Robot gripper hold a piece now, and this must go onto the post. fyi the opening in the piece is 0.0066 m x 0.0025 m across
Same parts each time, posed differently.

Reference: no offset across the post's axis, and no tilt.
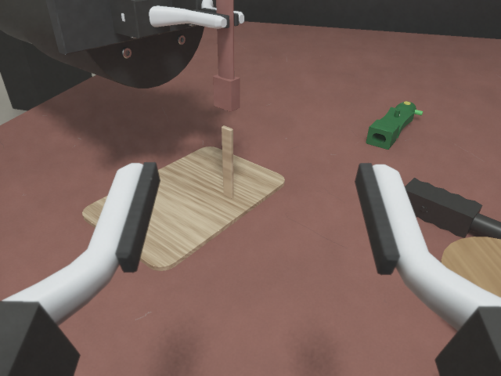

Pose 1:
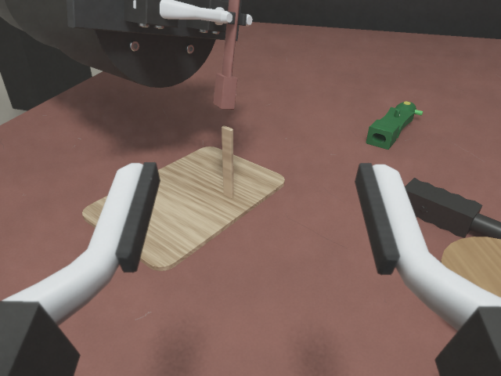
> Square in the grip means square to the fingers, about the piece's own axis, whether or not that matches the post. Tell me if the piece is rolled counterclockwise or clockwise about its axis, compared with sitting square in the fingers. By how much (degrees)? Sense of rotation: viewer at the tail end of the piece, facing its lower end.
23.0° clockwise

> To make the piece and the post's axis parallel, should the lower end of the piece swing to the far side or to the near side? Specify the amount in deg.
10.1° to the far side

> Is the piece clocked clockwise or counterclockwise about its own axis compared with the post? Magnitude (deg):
27.1° clockwise

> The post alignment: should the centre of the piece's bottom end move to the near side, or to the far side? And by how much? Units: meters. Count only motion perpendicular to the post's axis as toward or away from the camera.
0.0003 m to the near side

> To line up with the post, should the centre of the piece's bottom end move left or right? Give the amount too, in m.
0.0015 m right

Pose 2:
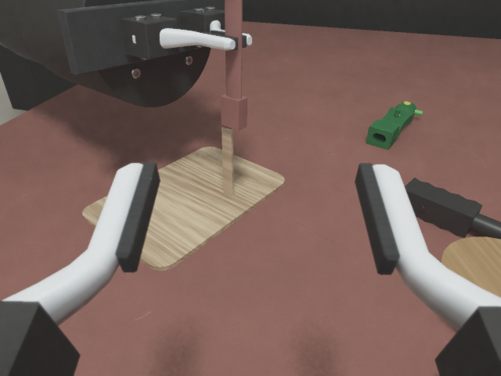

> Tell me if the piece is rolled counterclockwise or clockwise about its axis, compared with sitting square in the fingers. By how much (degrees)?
0.0°

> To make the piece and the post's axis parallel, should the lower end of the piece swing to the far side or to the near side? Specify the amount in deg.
2.4° to the far side

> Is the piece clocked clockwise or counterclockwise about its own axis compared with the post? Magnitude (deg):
0.0°

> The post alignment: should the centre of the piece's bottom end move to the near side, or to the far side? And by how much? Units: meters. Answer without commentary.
0.0026 m to the far side

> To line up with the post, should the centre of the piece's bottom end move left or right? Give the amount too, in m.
0.0032 m left

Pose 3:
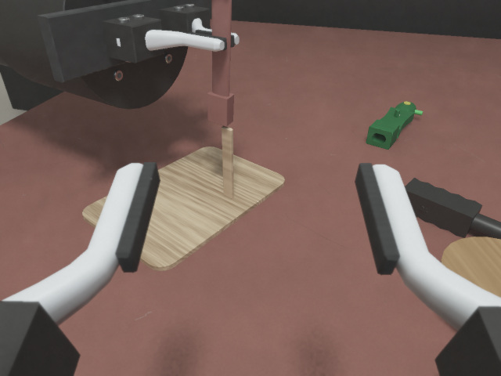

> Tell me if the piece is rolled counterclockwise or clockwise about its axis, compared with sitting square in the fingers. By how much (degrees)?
4.4° counterclockwise

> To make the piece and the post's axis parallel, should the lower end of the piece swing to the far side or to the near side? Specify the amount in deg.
4.3° to the near side

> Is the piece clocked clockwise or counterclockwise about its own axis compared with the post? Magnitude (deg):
11.5° counterclockwise

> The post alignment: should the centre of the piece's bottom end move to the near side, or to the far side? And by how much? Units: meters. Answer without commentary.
0.0020 m to the near side

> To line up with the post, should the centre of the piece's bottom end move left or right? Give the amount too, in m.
0.0031 m right

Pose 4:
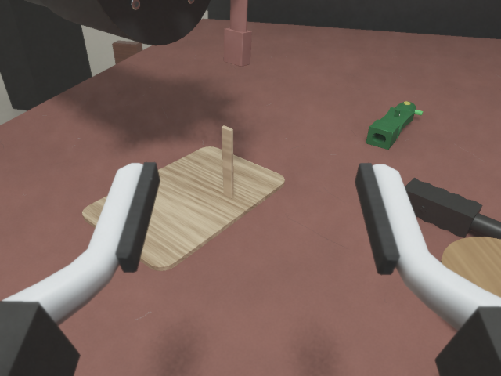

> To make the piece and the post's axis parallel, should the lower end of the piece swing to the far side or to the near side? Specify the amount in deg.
0.6° to the far side

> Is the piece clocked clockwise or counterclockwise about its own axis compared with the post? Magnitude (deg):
0.0°

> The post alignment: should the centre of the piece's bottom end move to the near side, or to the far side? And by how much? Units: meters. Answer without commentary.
0.0066 m to the near side

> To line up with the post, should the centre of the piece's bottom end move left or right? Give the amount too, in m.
0.0048 m left

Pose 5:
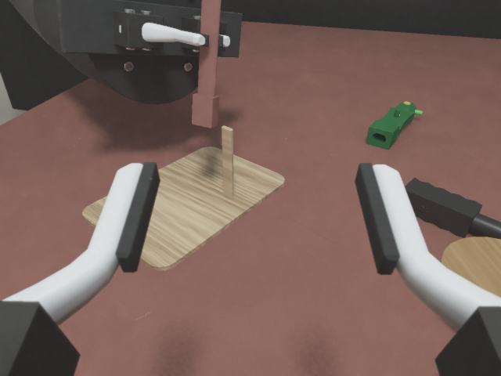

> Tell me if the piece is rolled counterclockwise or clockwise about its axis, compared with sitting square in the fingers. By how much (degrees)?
28.0° counterclockwise

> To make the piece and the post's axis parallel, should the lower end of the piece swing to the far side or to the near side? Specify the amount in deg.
9.4° to the far side

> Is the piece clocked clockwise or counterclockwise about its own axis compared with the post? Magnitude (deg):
14.6° counterclockwise

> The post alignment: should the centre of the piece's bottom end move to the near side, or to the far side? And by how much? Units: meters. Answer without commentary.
0.0001 m to the far side

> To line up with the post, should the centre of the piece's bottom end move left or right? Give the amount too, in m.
0.0105 m right

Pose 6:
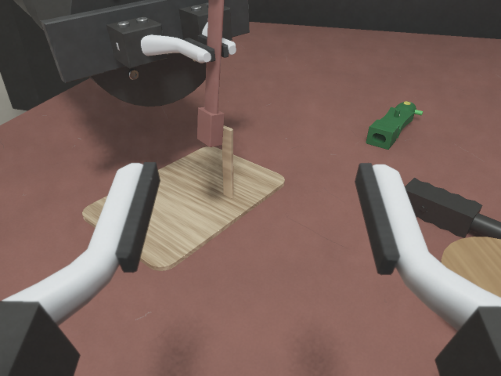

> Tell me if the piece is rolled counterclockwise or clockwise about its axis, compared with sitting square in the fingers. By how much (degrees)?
0.3° counterclockwise

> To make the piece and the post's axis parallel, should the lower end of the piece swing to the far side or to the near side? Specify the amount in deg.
4.8° to the far side

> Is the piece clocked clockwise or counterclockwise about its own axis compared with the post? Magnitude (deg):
13.9° clockwise

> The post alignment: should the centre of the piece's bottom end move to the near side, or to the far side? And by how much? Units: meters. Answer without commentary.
0.0181 m to the far side

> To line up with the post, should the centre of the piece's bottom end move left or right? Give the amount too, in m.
0.0081 m right

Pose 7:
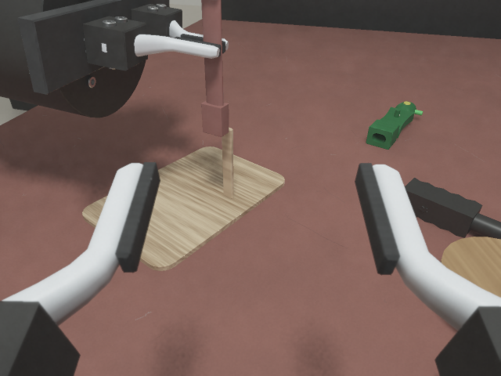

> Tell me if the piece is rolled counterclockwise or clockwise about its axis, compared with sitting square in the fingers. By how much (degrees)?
14.2° clockwise

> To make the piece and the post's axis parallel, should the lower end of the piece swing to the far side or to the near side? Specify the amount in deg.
0.0°

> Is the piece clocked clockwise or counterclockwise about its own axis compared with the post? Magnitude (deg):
9.2° counterclockwise

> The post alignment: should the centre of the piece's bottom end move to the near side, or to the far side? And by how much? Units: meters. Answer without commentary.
0.0053 m to the far side

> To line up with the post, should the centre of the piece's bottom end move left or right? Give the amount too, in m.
0.0053 m right
